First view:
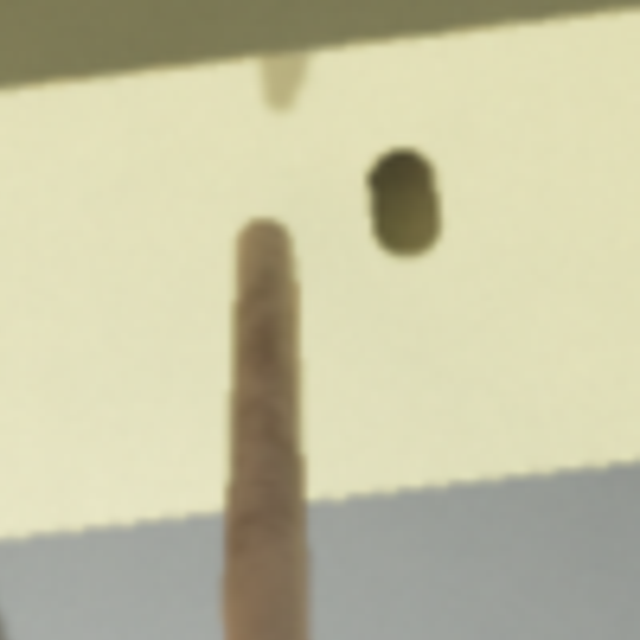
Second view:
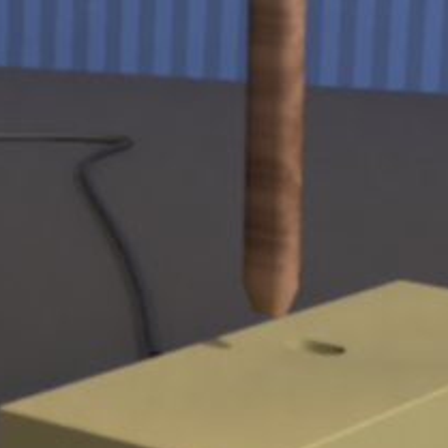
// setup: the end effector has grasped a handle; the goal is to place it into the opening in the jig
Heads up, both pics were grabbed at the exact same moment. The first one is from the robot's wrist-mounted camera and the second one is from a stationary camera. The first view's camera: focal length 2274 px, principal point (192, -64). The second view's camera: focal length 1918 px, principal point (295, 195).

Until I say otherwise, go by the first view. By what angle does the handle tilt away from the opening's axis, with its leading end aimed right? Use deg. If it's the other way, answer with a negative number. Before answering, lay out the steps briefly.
Leading end at (266, 247)
50 mm back along its center line: (267, 600)
If it were straight, that would be at (300, 598)
The difference has a component of 33.5 px left
At about 17.75 px/mm, that's 33.5 / 17.75 = 1.9 mm
Its rear end leans asin(1.9 / 50) = 2° that way, so its leading end points right
=> 2
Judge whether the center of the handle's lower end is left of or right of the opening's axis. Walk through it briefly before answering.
Leading end at (266, 247), opening at (404, 203)
Gap along the axis ≈ 7.0 mm
Pushed straight in, it lands at (263, 213)
Its miss has a component of 140.5 px left
Scale that way ≈ 12.44 px/mm
Offset = 140.5 / 12.44 = 11.3 mm
=> left
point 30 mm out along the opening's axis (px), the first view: (447, 370)
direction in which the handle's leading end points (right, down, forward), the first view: [0.03, -0.27, 0.96]
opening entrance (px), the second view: (315, 347)
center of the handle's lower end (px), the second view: (269, 312)
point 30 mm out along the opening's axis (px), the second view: (325, 144)
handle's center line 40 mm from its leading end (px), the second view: (275, 29)
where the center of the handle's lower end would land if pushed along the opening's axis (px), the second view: (267, 361)
